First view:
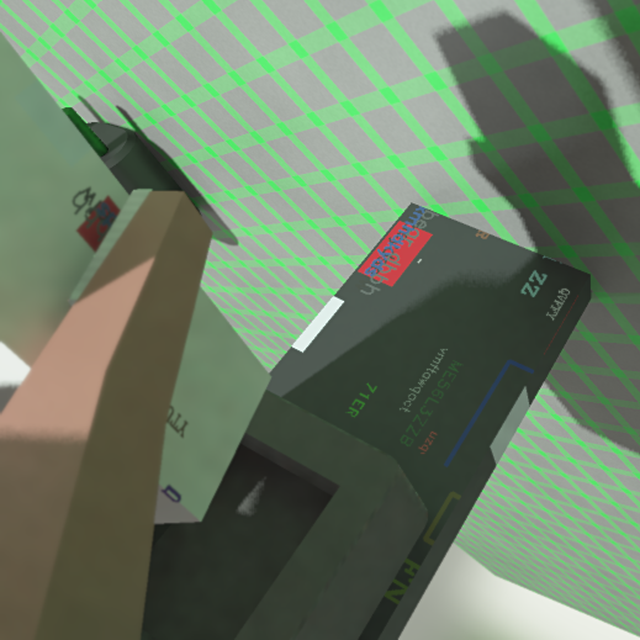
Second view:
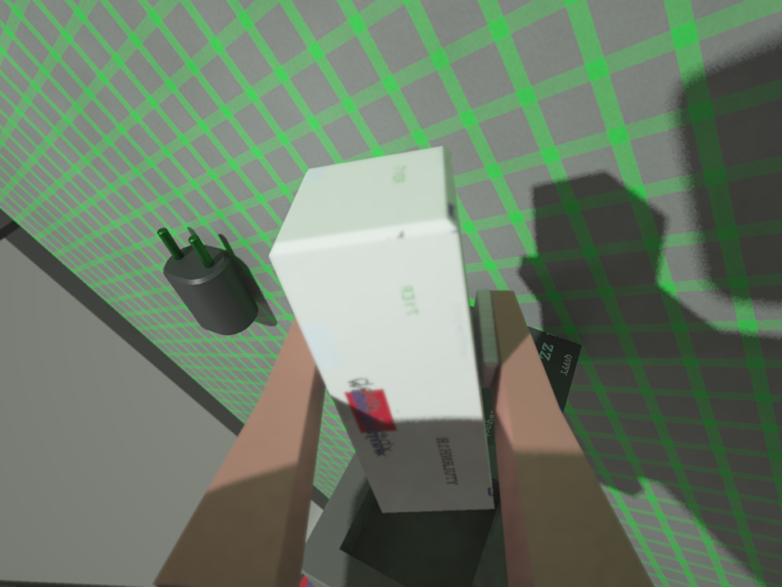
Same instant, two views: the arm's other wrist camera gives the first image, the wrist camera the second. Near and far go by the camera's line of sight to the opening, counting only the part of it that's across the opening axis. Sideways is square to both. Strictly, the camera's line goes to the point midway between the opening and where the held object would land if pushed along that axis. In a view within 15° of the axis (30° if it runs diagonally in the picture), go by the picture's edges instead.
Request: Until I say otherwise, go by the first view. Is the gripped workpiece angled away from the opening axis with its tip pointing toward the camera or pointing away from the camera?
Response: Toward

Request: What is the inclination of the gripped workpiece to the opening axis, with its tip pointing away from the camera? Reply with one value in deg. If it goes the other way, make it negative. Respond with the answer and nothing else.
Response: -14.7

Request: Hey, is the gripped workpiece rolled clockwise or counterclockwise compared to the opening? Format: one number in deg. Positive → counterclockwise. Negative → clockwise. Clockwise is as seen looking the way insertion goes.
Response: 23.7

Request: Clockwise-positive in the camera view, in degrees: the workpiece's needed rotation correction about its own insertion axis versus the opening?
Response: 23.7°

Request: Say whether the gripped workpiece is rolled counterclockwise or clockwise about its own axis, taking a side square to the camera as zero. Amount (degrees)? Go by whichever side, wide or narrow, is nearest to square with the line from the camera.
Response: Counterclockwise, 32.6°

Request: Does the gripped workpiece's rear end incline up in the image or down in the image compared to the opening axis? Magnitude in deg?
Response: Up, 4.7°
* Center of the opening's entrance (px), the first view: (200,532)
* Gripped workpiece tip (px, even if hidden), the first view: (173,451)
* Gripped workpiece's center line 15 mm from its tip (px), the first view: (99,379)
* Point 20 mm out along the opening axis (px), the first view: (125,485)
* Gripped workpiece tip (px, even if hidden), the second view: (437,462)
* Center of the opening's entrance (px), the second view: (426,515)
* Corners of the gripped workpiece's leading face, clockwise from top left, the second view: (394,425), (480,419), (489,506), (388,510)
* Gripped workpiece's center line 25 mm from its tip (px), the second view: (415,376)
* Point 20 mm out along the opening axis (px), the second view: (431,484)
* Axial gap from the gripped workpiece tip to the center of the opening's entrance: 15.8 mm
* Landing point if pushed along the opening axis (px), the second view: (433,488)
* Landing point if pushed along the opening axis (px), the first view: (225,491)

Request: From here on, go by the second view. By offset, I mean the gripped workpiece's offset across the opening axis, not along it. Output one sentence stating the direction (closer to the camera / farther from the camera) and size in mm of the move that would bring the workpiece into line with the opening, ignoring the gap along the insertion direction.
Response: Move it 5.7 mm closer to the camera.

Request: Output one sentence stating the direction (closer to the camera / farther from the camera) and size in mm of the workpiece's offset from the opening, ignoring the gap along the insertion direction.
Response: The workpiece is 5.7 mm farther from the camera.

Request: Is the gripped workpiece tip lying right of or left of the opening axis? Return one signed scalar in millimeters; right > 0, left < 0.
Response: 0.4
